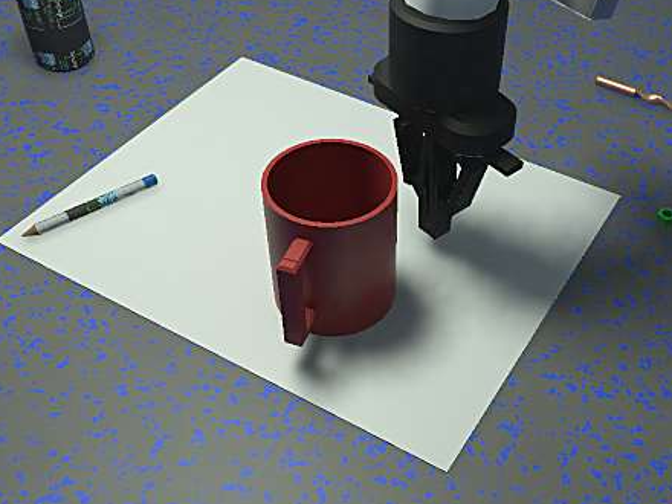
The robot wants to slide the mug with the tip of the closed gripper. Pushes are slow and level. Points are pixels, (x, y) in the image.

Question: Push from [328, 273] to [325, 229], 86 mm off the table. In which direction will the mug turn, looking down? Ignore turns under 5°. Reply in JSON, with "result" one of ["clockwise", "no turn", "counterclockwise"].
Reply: {"result": "no turn"}
